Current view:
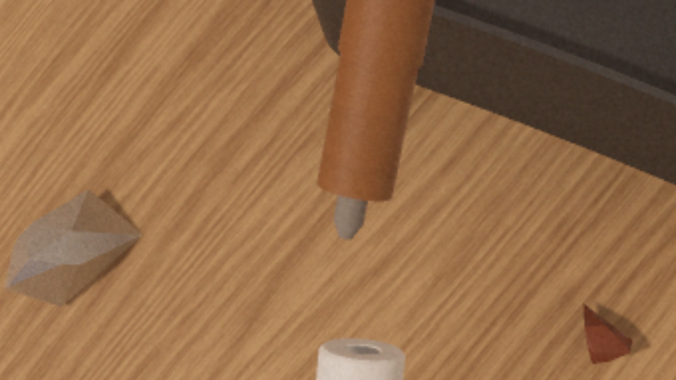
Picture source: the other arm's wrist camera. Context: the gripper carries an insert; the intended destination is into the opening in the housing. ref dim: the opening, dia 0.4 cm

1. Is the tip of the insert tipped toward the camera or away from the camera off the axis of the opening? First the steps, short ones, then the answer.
If it were straight, the insert would be seen about 81° from end-on
It's seen about 75° from end-on
Its tail end leans 81 - 75 = 6° toward the camera, so its tip points away from the camera
Answer: Away

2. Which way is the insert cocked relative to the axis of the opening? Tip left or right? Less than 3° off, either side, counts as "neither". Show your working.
Tip at (345, 237)
20 mm back along its center line: (377, 68)
If it were straight, that would be at (359, 65)
The difference has a component of 18.9 px right
At about 8.93 px/mm, that's 18.9 / 8.93 = 2.1 mm
Its tail end leans asin(2.1 / 20) = 6° that way, so its tip points left
Answer: Left

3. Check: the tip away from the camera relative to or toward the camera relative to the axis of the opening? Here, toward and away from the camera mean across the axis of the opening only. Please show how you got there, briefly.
Tip at (345, 237), opening at (362, 349)
Gap along the axis ≈ 11.6 mm
Pushed straight in, it lands at (336, 334)
Its miss has a component of 12.1 px away from the camera
Scale that way ≈ 2.23 px/mm
Offset = 12.1 / 2.23 = 5.4 mm
Answer: Away

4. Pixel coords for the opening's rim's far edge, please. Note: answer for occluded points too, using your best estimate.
(362, 344)

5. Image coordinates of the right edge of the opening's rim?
(380, 350)

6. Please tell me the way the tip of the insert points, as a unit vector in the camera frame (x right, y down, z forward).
[-0.16, 0.91, 0.39]

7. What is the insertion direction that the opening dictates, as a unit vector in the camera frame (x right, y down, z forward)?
[-0.07, 0.96, 0.27]

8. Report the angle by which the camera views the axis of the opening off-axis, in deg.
75°

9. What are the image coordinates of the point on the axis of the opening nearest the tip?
(372, 247)
